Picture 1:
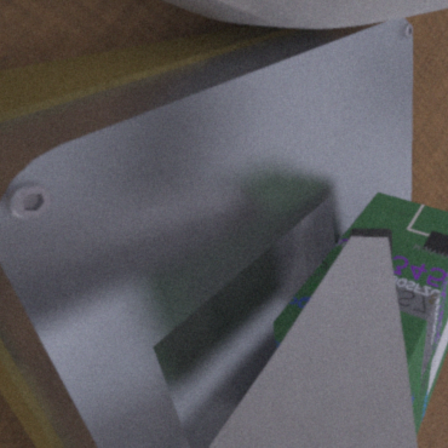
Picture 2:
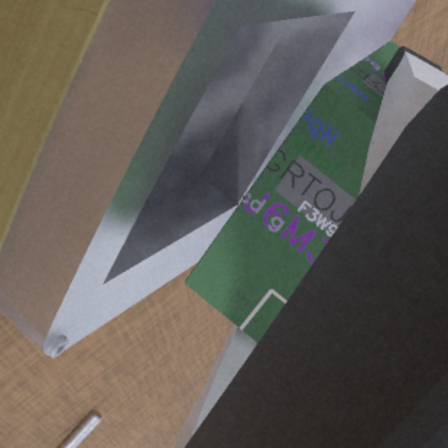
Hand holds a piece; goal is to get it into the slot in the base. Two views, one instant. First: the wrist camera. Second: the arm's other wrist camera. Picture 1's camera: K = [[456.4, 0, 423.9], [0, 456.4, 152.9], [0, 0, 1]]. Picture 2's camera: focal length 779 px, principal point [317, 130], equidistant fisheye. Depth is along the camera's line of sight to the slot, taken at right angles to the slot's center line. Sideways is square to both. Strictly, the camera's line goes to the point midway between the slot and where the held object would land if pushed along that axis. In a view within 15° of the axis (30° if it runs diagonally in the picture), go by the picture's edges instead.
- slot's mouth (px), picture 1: [276, 339]
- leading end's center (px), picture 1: [336, 314]
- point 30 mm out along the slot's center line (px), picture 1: [373, 382]
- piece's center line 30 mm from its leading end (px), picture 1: [432, 349]
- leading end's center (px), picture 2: [294, 152]
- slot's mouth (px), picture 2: [238, 136]
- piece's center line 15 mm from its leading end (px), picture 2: [347, 194]
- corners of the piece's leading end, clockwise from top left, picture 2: [324, 83], [391, 40], [275, 198], [183, 282]
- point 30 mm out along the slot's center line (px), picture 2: [355, 224]
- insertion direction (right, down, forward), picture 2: [-0.79, -0.58, 0.19]
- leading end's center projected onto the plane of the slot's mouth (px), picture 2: [265, 130]
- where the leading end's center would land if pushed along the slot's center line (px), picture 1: [313, 304]
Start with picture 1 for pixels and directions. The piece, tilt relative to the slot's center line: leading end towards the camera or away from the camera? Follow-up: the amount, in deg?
towards, 6°
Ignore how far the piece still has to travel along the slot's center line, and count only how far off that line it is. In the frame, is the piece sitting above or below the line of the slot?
Above
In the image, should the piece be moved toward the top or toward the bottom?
Bottom
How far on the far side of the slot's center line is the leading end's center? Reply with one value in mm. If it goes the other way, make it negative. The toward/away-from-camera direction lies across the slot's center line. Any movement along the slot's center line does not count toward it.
10.8
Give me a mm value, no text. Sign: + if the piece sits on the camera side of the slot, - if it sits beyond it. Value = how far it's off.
-10.8
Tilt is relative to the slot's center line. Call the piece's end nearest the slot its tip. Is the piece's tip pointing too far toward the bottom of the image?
Yes
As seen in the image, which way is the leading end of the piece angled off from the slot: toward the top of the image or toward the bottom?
bottom
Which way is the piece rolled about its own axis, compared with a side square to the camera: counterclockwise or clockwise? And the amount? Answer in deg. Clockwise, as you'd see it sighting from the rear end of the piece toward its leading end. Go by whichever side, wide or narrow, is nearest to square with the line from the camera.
clockwise, 36°
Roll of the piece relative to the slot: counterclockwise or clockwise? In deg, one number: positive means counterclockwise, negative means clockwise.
1
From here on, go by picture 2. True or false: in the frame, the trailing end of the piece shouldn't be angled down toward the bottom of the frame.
True
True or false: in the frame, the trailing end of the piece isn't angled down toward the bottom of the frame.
False
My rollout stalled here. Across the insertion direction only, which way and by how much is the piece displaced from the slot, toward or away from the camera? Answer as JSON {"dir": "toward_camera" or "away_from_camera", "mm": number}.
{"dir": "away_from_camera", "mm": 15.4}
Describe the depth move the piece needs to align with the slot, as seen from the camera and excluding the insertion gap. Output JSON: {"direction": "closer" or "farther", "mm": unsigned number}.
{"direction": "closer", "mm": 15.4}
